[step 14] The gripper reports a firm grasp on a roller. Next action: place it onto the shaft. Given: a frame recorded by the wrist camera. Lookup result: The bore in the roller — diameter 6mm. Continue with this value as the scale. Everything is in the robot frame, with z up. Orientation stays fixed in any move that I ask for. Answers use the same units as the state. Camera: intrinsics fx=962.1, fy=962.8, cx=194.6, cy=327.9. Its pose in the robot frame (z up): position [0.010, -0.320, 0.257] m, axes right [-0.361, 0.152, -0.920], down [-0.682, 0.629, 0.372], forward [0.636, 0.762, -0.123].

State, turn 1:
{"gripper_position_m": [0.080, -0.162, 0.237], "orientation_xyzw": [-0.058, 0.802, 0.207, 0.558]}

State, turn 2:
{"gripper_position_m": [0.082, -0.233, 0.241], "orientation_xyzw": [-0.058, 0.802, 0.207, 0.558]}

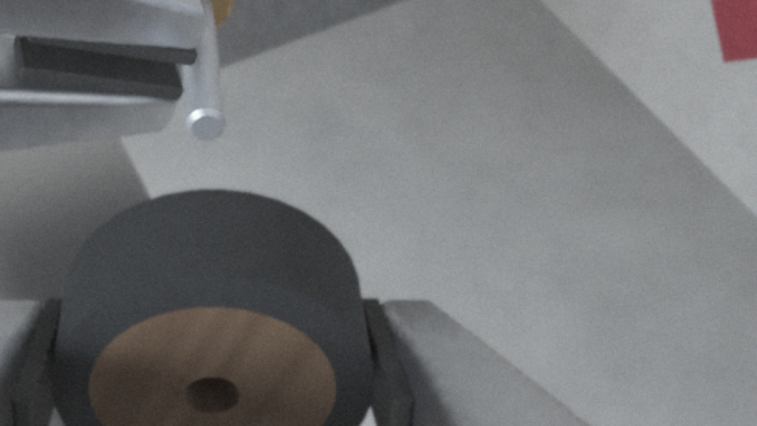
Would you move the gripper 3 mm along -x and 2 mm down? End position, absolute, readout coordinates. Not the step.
[0.079, -0.233, 0.239]
